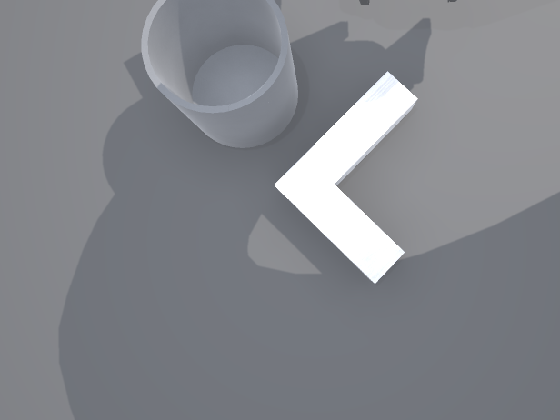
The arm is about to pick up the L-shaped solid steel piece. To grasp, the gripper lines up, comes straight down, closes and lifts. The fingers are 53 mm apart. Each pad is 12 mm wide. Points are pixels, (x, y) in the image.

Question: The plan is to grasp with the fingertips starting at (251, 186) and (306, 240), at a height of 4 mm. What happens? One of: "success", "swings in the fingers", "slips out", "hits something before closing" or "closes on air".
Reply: closes on air
